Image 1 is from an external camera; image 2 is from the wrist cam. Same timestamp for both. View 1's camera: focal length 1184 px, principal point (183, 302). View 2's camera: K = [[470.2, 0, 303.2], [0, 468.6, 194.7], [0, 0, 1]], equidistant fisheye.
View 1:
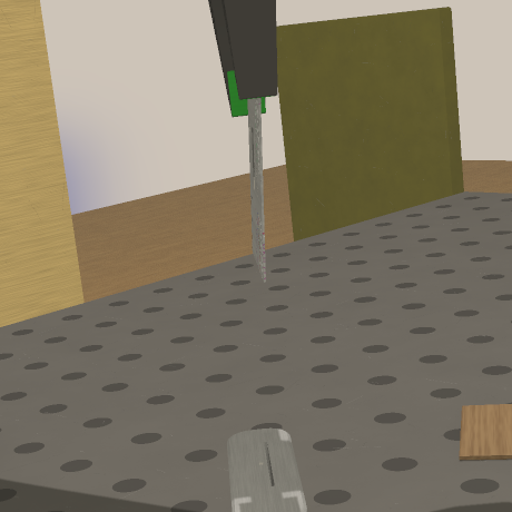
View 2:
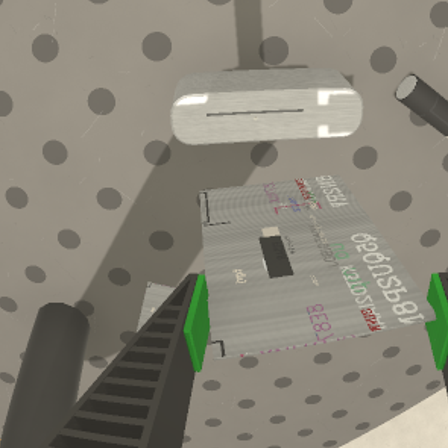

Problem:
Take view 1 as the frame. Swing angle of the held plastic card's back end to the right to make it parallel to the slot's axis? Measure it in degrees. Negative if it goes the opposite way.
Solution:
-4

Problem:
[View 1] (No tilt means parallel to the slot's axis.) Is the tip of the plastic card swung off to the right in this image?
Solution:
No.

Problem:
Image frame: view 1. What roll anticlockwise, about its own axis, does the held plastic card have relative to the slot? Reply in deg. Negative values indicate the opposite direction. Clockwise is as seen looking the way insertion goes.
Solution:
2

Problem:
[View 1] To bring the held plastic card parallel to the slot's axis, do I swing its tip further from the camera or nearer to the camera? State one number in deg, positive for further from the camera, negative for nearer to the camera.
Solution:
-2

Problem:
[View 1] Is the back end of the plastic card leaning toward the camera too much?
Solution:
Yes
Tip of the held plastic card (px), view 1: (258, 266)
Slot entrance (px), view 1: (269, 462)
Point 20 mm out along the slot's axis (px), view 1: (264, 421)
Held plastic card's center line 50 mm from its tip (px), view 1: (255, 151)
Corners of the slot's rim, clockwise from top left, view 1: (264, 442), (267, 442), (274, 485), (271, 485)
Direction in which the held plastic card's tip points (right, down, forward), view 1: [0.05, 0.96, 0.27]
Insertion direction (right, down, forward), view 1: [0.12, 0.97, 0.23]
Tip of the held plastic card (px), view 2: (270, 183)
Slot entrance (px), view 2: (255, 112)
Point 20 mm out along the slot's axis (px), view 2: (258, 126)
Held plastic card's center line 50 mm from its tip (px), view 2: (298, 255)
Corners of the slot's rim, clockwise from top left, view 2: (207, 113), (302, 109), (302, 111), (207, 116)
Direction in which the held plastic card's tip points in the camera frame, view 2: [-0.22, -0.44, 0.87]
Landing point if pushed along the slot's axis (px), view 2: (251, 103)
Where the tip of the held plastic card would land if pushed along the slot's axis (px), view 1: (280, 460)

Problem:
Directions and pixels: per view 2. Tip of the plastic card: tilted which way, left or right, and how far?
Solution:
3° to the left

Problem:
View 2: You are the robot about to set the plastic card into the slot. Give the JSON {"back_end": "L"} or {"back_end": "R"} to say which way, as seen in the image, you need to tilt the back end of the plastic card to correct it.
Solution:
{"back_end": "L"}
